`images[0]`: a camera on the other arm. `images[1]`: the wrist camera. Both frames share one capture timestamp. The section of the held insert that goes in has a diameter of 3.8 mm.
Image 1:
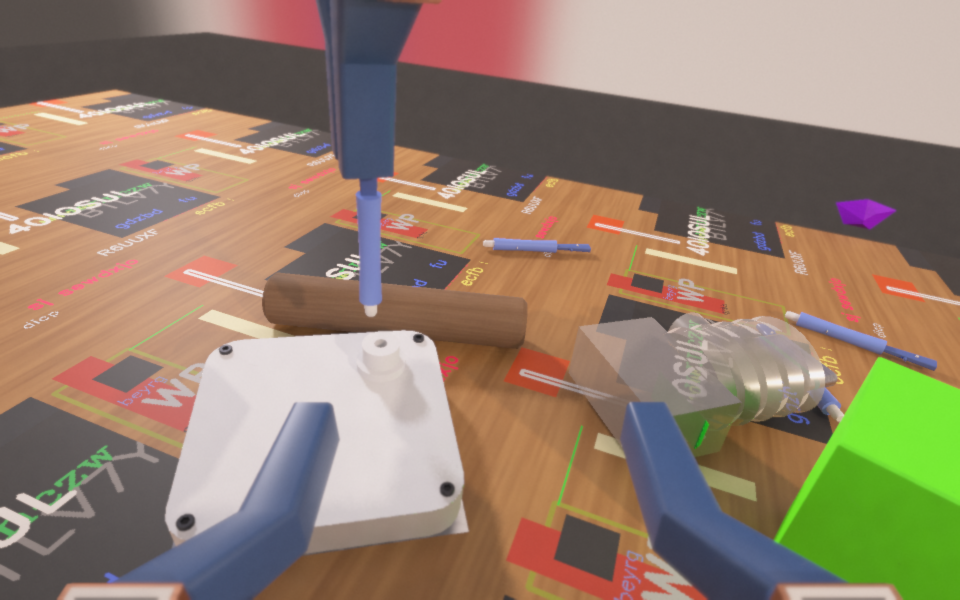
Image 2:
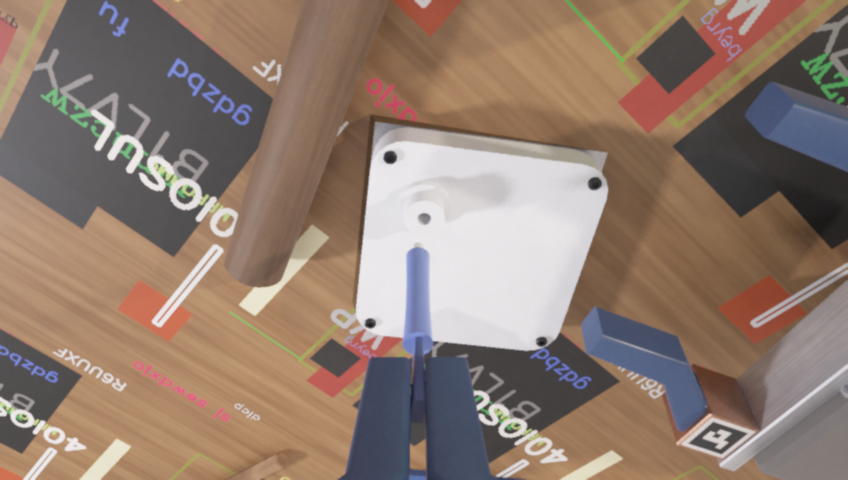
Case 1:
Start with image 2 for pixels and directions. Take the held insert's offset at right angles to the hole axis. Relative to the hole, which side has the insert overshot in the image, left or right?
Left
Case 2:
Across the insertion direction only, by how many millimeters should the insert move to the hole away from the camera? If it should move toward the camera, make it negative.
-2.7 mm
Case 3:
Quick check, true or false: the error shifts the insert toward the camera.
False
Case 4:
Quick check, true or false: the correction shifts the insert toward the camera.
True
